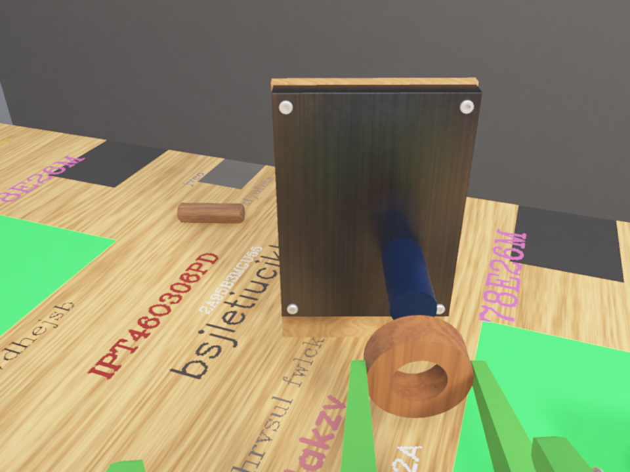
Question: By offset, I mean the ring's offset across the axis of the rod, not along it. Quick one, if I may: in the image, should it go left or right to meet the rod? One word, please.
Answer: right

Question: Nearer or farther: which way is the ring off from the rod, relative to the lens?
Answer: Farther

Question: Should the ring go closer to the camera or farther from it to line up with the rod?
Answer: Closer

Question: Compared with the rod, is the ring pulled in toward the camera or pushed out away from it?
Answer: Pushed out
